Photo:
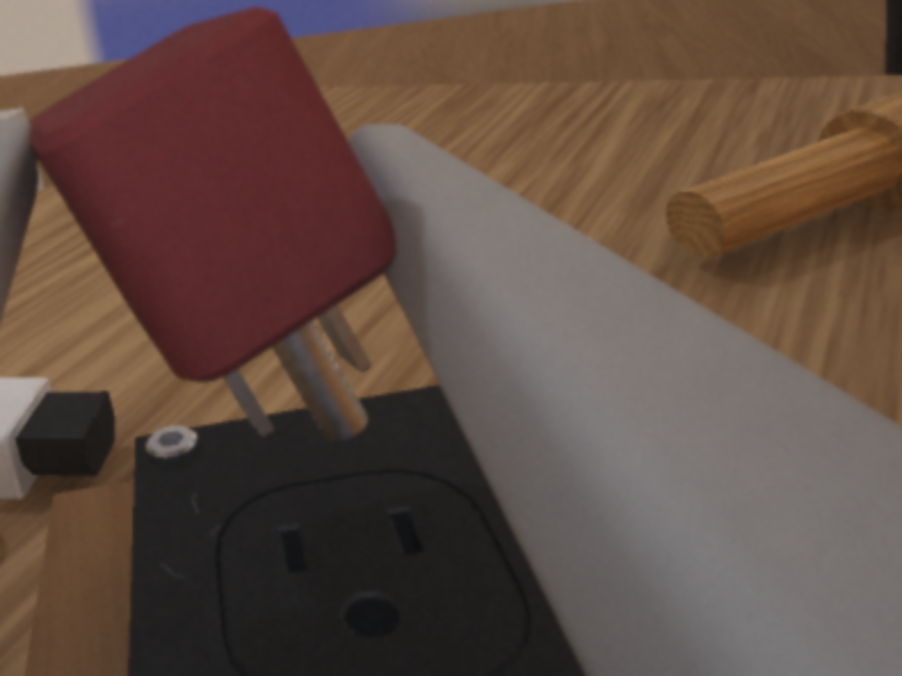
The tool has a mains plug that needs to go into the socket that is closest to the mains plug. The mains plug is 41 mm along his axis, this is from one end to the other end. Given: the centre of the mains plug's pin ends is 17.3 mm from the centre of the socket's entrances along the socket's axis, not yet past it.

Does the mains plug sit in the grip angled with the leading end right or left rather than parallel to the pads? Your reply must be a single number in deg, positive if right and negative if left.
31

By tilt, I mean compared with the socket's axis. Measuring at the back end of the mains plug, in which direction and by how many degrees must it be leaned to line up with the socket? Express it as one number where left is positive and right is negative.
-19°

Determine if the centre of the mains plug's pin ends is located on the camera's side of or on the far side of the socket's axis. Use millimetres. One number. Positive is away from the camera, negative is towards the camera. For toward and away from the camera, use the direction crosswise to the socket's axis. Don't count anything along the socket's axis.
4.2

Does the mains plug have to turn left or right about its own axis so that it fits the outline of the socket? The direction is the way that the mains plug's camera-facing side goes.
left

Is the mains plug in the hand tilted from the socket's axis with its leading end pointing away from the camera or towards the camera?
towards

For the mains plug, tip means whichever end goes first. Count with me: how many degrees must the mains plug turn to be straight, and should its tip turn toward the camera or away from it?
4 degrees, away from the camera.
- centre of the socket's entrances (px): (358, 571)
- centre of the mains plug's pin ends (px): (326, 409)
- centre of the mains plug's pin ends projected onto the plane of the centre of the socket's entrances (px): (349, 544)
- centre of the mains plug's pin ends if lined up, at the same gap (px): (335, 432)
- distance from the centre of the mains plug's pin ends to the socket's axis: 4.2 mm
